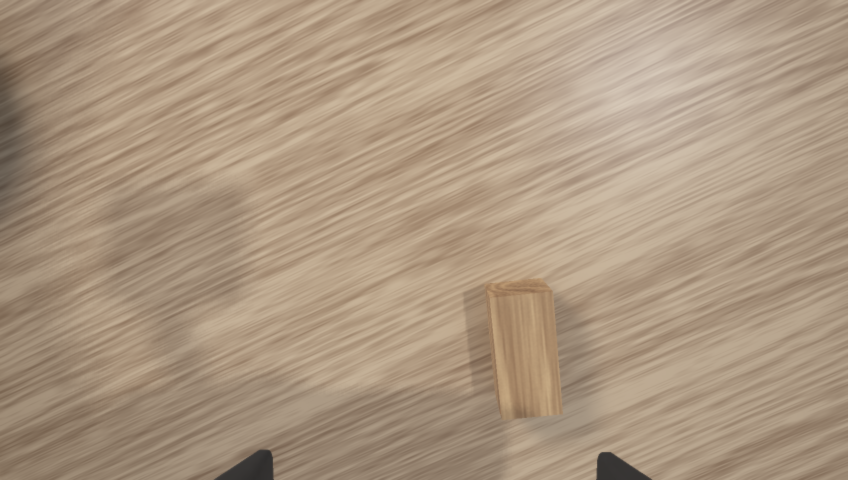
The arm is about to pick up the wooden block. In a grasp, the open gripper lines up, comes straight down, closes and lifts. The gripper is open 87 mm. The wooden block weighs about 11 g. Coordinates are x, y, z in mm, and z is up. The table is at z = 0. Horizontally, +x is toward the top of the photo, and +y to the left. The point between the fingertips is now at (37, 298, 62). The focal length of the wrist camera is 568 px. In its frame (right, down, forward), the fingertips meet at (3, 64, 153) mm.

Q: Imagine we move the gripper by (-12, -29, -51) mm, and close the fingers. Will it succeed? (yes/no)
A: no
